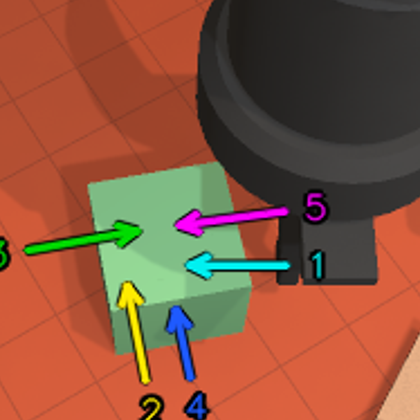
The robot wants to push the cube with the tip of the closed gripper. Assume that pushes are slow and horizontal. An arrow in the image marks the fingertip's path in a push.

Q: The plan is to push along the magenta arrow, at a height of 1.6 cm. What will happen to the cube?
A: It slides, and turns counterclockwise by about 15° (seen from above).

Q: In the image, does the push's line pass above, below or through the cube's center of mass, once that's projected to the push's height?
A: Above it

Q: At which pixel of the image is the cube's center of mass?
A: [167, 260]

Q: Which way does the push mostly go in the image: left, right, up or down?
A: left
